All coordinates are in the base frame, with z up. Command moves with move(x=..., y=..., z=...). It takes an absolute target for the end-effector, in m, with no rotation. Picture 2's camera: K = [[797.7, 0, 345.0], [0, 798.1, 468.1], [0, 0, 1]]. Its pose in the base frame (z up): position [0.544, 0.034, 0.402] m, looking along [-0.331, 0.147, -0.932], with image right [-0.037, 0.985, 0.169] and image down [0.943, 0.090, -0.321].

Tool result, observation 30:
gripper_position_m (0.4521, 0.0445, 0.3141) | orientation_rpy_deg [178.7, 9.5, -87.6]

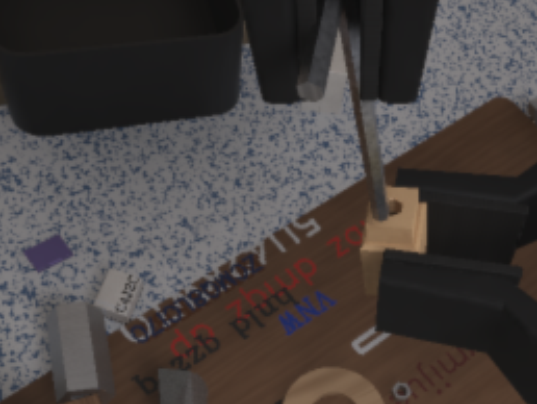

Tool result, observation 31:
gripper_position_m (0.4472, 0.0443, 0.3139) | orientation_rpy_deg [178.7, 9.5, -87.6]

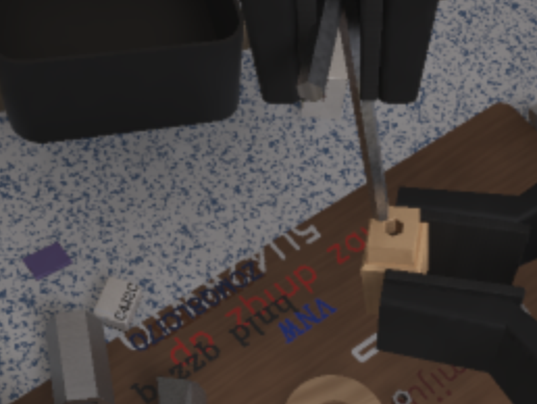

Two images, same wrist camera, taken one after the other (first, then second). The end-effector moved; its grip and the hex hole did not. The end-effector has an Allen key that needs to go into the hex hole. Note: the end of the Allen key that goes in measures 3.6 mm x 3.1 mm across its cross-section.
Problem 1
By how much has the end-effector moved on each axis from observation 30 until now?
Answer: (-0.0049, -0.0002, -0.0002)
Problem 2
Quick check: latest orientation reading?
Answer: [178.7, 9.5, -87.6]
